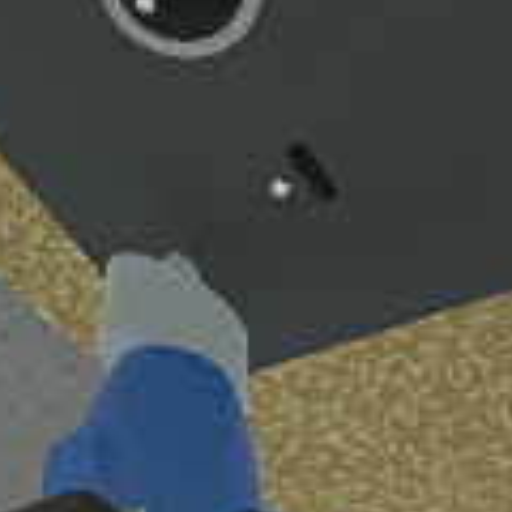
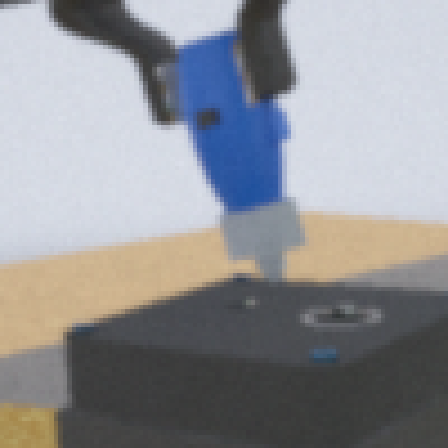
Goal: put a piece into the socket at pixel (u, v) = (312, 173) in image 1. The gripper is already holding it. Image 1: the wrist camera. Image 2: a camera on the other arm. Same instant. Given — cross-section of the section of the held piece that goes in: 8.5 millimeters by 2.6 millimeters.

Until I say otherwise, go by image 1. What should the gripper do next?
Tilt the piece's back end 13° left and 2° closer to the camera, pivoting on its tip. Turn it 8° clockwise, as seen from its back end. Move the piece 0.0112 m right and 0.0182 m closer to the camera. Then push it straight in.
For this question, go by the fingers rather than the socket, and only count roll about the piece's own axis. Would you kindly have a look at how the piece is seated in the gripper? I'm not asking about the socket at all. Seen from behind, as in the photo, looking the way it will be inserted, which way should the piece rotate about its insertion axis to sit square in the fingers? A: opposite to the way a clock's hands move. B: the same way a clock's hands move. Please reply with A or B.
B
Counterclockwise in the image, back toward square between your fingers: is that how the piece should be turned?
No
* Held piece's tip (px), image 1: (183, 261)
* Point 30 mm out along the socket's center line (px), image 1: (262, 340)
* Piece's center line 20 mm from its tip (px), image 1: (174, 382)
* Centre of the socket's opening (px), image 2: (241, 307)
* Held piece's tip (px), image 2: (276, 280)
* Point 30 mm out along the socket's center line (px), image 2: (235, 184)
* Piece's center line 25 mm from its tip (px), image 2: (250, 188)
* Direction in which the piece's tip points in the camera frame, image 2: [0.28, 0.94, 0.19]
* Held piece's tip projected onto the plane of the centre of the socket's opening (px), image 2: (276, 289)
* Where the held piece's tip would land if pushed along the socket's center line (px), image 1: (187, 250)
